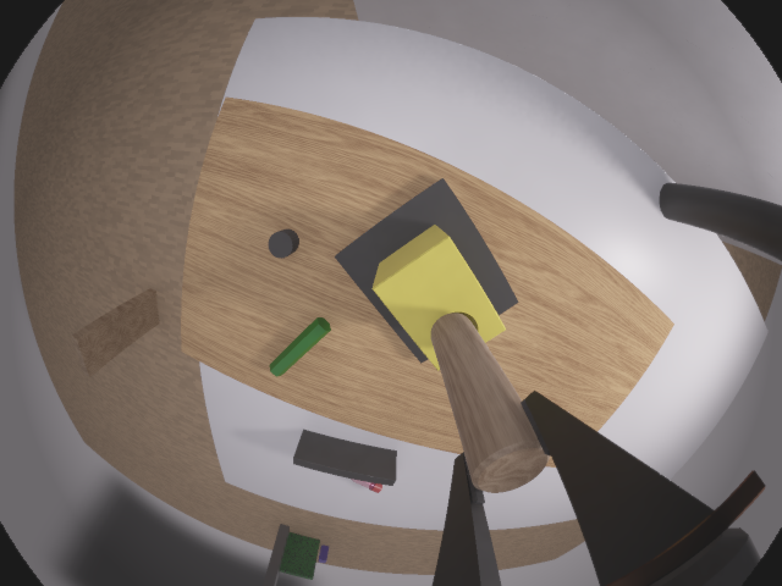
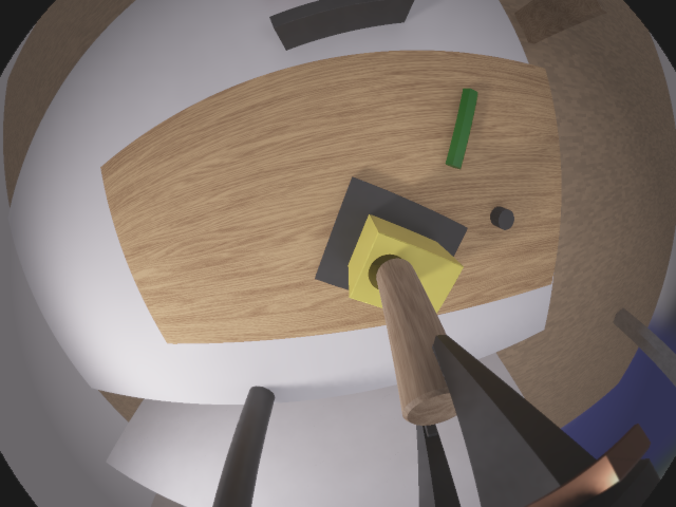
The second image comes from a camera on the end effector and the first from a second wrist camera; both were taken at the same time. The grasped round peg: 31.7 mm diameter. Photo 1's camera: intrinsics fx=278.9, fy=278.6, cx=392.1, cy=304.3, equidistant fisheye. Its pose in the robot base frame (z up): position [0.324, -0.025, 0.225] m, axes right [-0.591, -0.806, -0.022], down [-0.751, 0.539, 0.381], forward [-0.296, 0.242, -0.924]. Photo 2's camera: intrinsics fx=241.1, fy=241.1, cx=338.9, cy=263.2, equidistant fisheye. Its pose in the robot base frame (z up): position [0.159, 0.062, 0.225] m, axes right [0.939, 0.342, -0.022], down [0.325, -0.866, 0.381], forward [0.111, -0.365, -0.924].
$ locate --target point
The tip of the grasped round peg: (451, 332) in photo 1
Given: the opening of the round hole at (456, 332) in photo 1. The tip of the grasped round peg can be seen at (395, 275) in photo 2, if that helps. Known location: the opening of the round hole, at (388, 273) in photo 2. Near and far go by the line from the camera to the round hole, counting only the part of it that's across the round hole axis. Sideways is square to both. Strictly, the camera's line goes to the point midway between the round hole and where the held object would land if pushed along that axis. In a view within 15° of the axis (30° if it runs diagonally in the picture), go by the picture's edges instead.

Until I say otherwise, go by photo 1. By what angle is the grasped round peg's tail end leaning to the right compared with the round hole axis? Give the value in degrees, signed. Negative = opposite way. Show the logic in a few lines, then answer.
Leading end at (451, 332)
50 mm back along its center line: (469, 370)
If it were straight, that would be at (465, 373)
The difference has a component of 4.5 px to the right
At about 1.76 px/mm, that's 4.5 / 1.76 = 2.6 mm
Its tail end leans asin(2.6 / 50) = 3° that way, so its leading end points to the left
=> 3
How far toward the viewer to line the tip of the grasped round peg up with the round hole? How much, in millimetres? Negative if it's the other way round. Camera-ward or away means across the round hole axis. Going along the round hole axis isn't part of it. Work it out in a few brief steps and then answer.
Photo 1: leading end at (451, 332), round hole at (456, 332)
Photo 2: leading end at (395, 275), round hole at (388, 273)
Let g be the gap along the axis, d the offset away from photo 1's camera, and s the offset to the right in photo 1
s ≈ -3.1 mm
In photo 1 it looks -1.6 mm out along the axis: 0.51 g + 0.86 d + 0.01 s = -1.6
In photo 2 it looks 3.3 mm out along the axis: 0.45 g - 0.75 d + 0.49 s = 3.3
Solving: g = 3.9 mm, d = -4.1 mm
=> -4.1
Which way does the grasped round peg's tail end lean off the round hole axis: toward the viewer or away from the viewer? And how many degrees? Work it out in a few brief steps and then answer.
If it were straight, the grasped round peg would be seen about 30° from end-on
It's seen about 29° from end-on
Its tail end leans 30 - 29 = 1° toward the viewer, so its leading end points away from the viewer
=> 1° toward
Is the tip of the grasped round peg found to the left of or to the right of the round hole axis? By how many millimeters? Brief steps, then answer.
Leading end at (451, 332), round hole at (456, 332)
Gap along the axis ≈ 4.0 mm
Pushed straight in, it lands at (450, 329)
Its miss has a component of 4.2 px to the left
Scale that way ≈ 1.35 px/mm
Offset = 4.2 / 1.35 = 3.1 mm
=> 3.1 mm left
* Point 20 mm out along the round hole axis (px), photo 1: (461, 346)
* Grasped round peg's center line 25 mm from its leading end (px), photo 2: (401, 291)
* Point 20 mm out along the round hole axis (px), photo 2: (392, 284)
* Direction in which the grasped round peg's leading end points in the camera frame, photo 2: [0.03, -0.43, 0.90]
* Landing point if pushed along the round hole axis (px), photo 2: (394, 273)
